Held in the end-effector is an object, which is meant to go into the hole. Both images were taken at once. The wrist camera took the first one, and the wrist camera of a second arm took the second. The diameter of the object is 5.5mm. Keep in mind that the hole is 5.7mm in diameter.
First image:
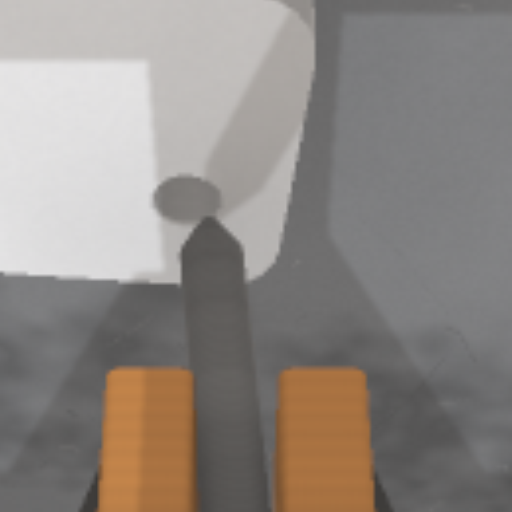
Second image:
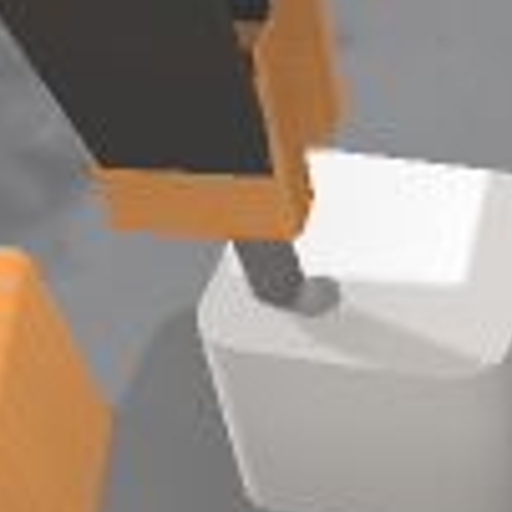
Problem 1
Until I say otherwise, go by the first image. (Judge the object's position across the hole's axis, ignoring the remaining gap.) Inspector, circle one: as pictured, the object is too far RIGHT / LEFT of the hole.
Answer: Right

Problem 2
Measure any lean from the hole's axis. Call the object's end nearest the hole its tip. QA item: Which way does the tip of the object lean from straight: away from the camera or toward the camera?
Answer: The tip leans 4° toward the camera.

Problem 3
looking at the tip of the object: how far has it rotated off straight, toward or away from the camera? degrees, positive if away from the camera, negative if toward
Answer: -4°

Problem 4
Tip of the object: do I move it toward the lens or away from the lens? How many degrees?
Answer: Away from the lens, 4°

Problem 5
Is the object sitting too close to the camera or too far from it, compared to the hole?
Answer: Too far

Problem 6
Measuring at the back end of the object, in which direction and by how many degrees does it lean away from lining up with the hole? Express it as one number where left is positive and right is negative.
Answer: -5°

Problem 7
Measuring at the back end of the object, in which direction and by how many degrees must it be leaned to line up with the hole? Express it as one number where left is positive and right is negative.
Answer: +5°

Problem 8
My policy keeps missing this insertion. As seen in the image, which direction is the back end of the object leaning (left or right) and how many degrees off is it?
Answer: Right, 5 degrees
